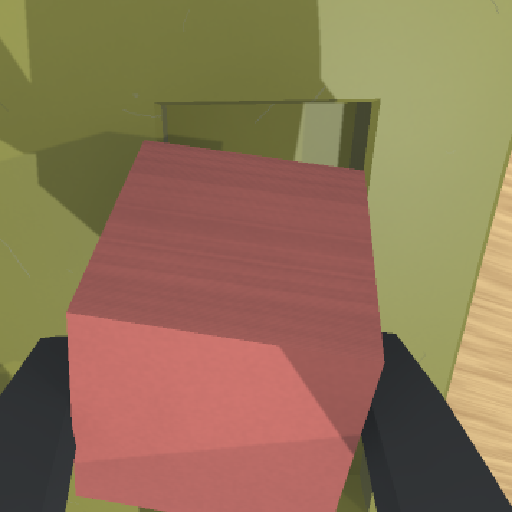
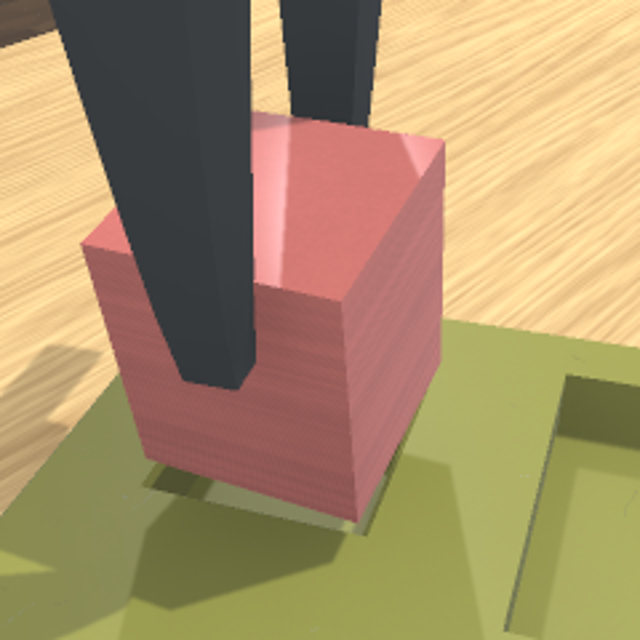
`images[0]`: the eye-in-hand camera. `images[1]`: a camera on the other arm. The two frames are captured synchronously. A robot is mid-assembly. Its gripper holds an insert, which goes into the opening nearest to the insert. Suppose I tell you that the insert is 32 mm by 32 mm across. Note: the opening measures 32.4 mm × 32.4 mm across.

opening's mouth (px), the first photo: (264, 195)
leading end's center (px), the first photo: (241, 242)
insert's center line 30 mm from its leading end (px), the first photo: (217, 392)
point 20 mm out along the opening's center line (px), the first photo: (273, 273)
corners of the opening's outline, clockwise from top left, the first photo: (160, 108), (373, 104), (352, 270), (171, 272)
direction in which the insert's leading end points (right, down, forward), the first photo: [0.13, -0.55, 0.82]
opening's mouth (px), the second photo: (291, 435)
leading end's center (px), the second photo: (297, 409)
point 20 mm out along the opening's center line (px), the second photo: (284, 326)
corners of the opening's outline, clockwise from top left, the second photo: (234, 359), (420, 392), (361, 530), (149, 483)
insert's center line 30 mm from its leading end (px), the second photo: (275, 236)
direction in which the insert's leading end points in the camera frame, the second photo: [0.09, 0.68, 0.72]
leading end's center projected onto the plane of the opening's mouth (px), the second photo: (300, 456)
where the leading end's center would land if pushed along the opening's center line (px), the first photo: (239, 210)
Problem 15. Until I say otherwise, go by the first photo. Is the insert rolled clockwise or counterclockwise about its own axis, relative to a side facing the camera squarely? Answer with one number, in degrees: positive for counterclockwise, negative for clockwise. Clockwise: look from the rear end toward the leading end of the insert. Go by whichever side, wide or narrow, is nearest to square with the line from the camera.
1
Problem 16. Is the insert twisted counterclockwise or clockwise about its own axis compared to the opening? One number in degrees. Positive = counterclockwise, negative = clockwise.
-6
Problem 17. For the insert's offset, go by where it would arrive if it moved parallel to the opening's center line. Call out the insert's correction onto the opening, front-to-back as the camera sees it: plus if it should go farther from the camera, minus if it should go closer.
-3 mm
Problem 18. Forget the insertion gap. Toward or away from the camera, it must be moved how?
Toward the camera
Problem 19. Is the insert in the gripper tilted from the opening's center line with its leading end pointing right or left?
right
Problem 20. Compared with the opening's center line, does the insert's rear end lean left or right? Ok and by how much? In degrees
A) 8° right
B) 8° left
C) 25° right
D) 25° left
B
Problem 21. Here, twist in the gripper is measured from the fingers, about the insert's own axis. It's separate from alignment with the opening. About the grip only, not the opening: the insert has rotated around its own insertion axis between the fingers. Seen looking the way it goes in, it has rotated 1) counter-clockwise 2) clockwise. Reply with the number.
2
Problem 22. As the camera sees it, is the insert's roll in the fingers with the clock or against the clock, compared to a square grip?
with the clock
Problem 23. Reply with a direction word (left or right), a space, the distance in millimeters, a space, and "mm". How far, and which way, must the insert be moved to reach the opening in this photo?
right 4 mm
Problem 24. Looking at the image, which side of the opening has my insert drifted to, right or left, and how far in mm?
Left, 4 mm
